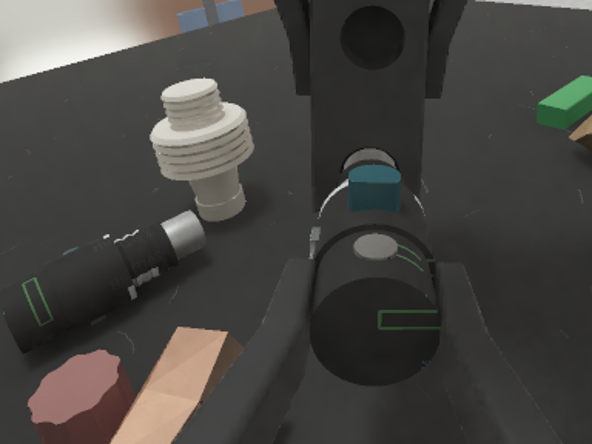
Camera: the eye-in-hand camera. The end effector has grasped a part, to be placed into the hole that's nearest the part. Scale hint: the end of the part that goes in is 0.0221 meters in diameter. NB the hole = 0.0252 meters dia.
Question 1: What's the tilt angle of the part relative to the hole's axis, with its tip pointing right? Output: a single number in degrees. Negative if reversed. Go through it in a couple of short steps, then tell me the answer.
Tip at [369, 172]
50 mm back along its center line: [372, 238]
If it were straight, that would be at [366, 237]
The difference has a component of 6.4 px right
At about 3.13 px/mm, that's 6.4 / 3.13 = 2.0 mm
Its back end leans asin(2.0 / 50) = 2° that way, so its tip points left
Answer: -2
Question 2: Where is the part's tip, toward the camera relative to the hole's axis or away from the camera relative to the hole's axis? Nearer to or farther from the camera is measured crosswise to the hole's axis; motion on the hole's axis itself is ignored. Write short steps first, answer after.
Tip at [369, 172], hole at [369, 175]
Gap along the axis ≈ 2.5 mm
Pushed straight in, it lands at [370, 169]
Its miss has a component of 5.4 px toward the camera
Scale that way ≈ 2.21 px/mm
Offset = 5.4 / 2.21 = 2.4 mm
Answer: toward
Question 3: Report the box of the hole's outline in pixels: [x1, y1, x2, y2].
[340, 147, 399, 202]
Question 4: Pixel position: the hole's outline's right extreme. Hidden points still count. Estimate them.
[399, 176]
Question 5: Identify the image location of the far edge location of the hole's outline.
[368, 202]
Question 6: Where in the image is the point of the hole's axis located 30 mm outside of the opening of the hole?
[367, 210]
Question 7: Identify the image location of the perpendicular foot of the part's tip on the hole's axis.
[369, 177]
